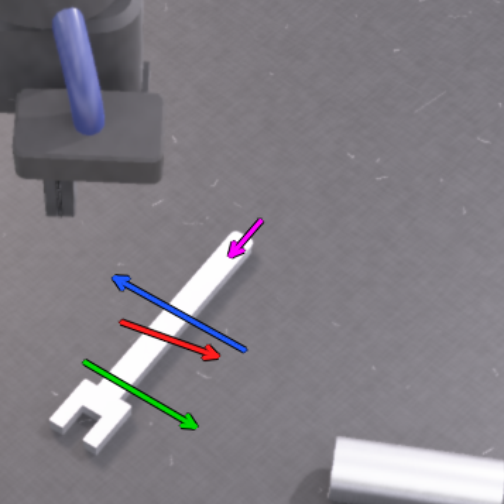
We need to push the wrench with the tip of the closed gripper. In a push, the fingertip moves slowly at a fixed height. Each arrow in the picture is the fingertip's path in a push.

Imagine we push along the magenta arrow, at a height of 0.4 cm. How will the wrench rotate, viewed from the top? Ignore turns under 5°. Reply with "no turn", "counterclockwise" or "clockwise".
no turn
